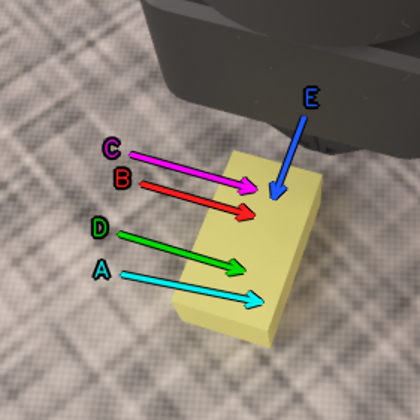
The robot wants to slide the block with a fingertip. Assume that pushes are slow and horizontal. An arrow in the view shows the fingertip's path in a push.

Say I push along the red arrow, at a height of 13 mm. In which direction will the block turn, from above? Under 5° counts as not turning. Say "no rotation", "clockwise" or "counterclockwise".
clockwise
